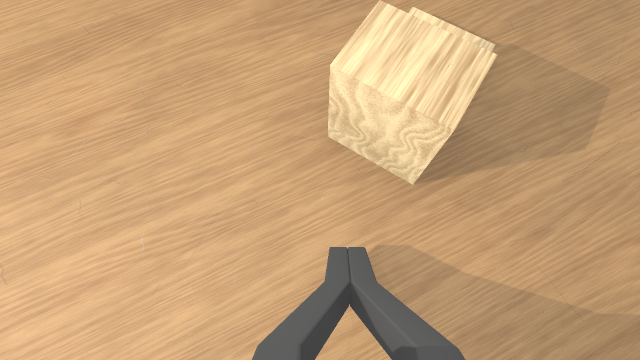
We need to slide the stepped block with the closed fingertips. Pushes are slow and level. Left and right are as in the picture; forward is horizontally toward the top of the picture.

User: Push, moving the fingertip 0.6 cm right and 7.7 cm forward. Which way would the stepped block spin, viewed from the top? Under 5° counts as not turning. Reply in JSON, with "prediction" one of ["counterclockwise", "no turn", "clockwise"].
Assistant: {"prediction": "clockwise"}

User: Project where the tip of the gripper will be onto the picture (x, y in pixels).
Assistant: [355, 100]

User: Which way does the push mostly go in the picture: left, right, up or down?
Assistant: up

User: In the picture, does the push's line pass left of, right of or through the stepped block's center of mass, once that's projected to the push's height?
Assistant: Left of it
